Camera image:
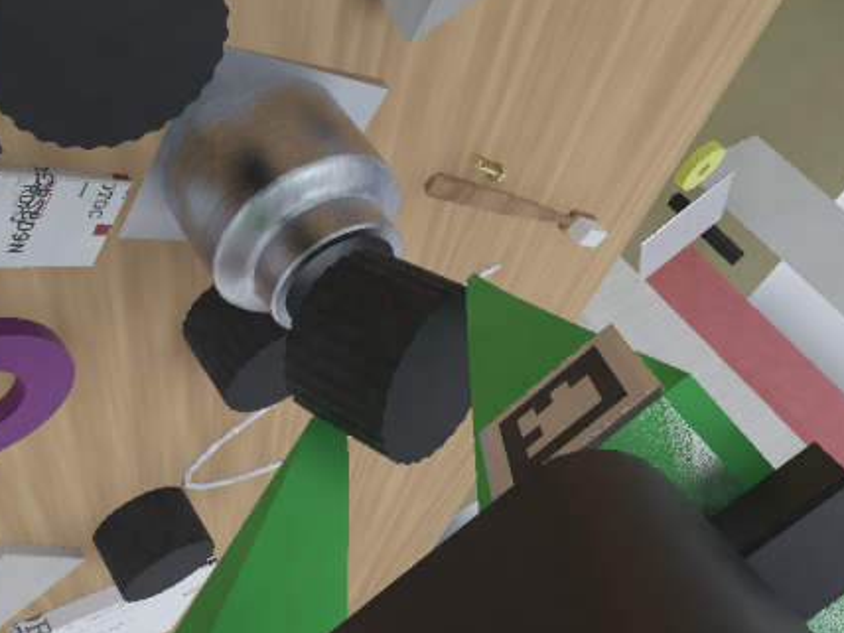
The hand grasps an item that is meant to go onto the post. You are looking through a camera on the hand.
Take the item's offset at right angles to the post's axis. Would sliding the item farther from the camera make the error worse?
Yes
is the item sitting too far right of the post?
no
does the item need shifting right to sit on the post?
yes
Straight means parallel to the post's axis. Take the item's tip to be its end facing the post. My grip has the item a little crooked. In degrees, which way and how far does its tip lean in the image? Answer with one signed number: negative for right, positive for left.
24°
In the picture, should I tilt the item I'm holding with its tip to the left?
No
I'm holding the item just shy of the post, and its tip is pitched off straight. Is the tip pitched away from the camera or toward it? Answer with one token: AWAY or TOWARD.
AWAY
